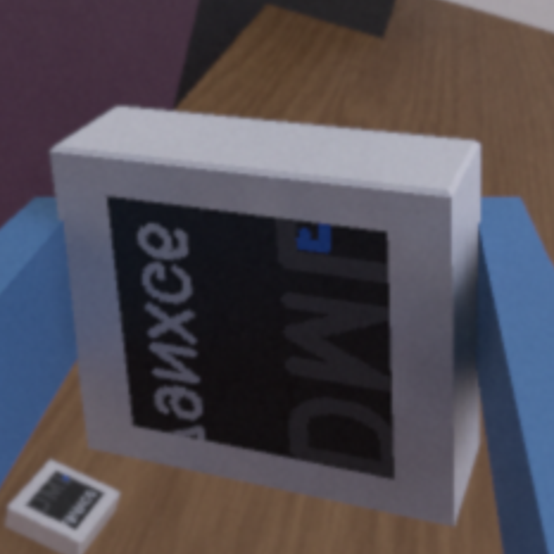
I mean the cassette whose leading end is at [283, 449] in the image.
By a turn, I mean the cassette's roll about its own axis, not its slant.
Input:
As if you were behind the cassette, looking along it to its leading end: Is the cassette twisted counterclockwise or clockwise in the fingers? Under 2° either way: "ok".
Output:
clockwise
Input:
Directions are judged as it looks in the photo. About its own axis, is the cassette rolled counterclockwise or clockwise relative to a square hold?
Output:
clockwise
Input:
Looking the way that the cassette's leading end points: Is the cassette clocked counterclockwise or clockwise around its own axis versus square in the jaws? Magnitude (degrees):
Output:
16.7° clockwise
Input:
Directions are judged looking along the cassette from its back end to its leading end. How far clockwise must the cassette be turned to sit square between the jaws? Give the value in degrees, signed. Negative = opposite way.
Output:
-16.7
